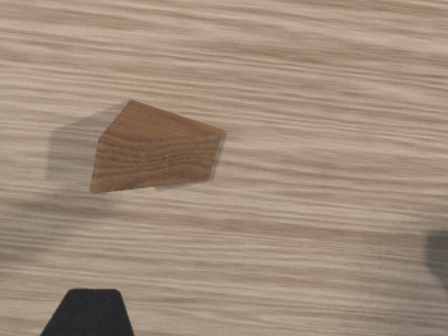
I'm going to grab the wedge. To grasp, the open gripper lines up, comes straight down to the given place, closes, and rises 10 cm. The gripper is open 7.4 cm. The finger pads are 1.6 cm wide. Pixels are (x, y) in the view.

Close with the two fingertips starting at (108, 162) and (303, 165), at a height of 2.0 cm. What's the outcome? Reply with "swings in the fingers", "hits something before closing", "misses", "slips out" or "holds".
hits something before closing
